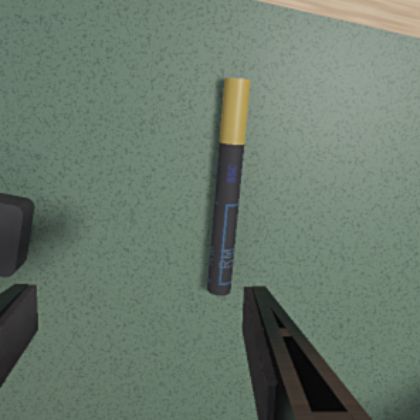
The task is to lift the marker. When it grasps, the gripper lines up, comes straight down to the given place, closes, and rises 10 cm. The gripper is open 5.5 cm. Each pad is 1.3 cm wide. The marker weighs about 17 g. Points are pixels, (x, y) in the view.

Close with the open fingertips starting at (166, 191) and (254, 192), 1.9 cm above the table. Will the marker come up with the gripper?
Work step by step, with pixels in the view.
Way in: clear.
Between the pads: nothing. They close 0.3 cm short of it.
Answer: No.
